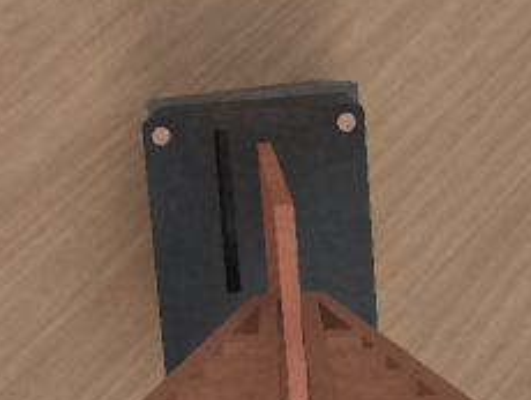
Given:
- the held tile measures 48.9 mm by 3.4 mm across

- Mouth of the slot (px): (227, 212)
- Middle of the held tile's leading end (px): (271, 235)
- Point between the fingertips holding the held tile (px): (288, 302)
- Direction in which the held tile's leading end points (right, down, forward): [0.02, -0.12, 0.99]
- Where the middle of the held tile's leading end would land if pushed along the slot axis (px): (269, 209)

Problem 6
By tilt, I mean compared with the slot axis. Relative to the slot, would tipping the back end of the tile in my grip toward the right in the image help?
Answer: No

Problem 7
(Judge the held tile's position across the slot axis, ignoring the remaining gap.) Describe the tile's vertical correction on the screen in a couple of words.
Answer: Move it down

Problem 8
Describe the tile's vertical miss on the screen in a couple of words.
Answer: Too far up
